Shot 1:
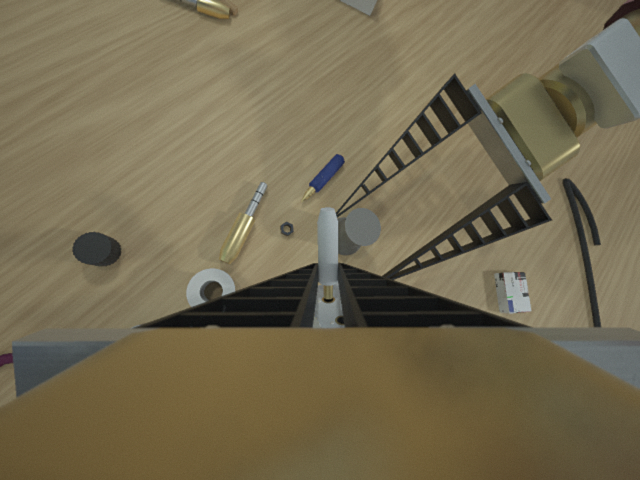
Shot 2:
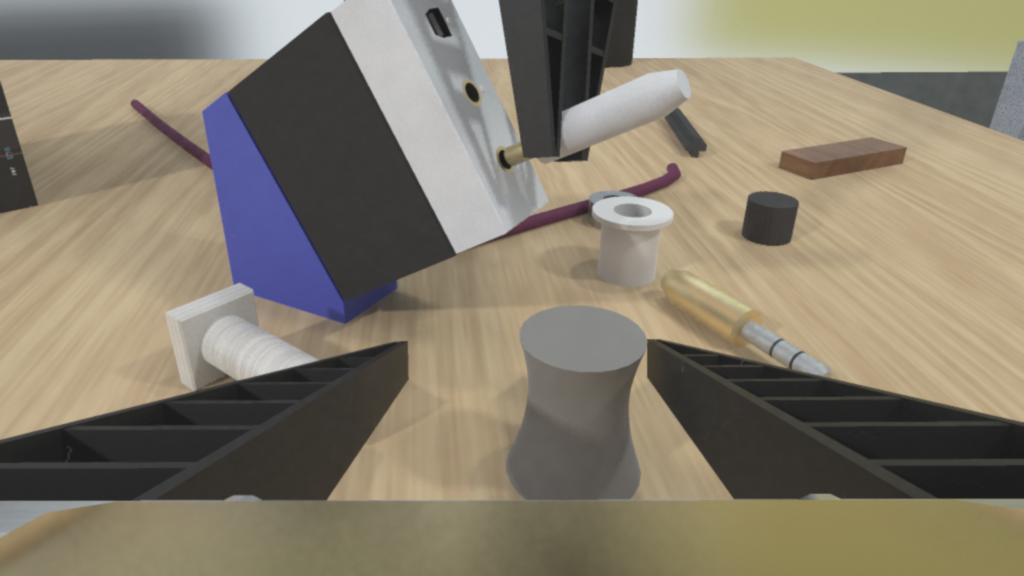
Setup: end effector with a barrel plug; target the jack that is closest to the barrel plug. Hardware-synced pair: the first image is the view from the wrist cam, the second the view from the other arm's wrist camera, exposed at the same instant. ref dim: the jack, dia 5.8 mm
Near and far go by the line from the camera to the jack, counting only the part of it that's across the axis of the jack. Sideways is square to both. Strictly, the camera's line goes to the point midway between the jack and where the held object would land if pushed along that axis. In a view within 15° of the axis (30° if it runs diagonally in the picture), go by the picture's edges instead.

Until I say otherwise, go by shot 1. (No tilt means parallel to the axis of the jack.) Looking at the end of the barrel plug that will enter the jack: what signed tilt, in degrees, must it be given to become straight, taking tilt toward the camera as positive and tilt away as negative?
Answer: -3.1°
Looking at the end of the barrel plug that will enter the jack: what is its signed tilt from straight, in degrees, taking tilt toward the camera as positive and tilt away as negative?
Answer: 3.1°
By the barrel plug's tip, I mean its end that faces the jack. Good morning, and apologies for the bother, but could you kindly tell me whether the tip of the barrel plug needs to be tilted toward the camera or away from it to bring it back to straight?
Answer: Away
